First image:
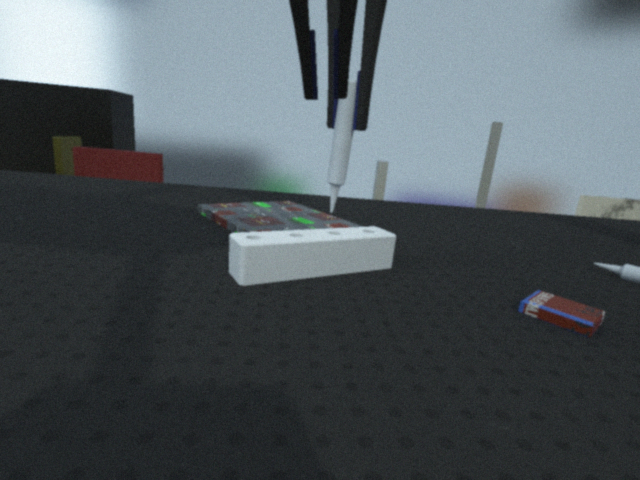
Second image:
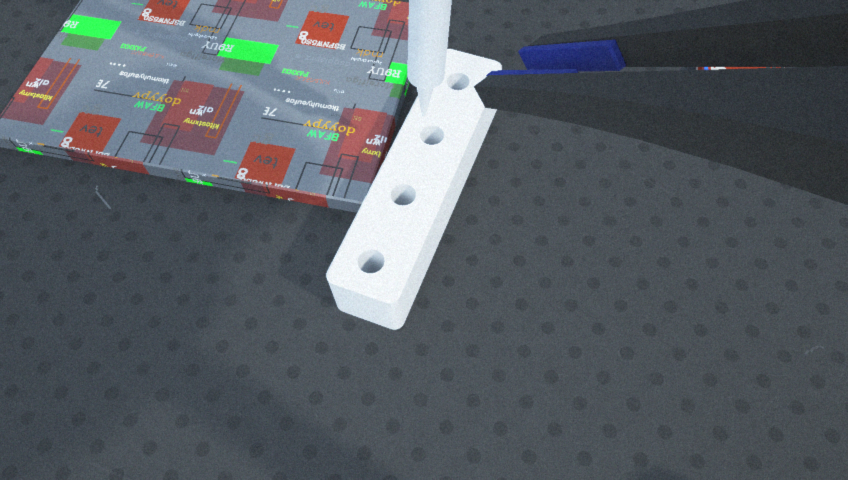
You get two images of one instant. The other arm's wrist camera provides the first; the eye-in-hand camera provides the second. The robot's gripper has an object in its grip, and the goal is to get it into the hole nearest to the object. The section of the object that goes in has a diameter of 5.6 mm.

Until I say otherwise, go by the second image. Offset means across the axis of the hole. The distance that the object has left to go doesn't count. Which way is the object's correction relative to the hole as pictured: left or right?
Right
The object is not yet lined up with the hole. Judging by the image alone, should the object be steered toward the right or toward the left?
Toward the right
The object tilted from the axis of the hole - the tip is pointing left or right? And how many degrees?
4 deg left
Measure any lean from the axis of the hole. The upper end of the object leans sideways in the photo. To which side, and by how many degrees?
Right, 4°
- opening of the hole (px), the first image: (334,233)
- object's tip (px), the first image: (331,212)
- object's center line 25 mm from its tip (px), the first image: (338,165)
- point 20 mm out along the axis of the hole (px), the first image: (338,196)
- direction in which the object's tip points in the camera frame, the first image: [-0.14, 0.94, 0.31]
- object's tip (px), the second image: (423,115)
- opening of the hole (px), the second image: (432,135)
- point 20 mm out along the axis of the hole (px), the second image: (430,89)
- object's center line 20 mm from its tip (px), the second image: (426,64)
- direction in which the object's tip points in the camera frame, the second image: [-0.04, 0.48, 0.88]
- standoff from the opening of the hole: 11 mm
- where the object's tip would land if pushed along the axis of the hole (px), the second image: (424,139)
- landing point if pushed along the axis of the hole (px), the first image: (329,232)
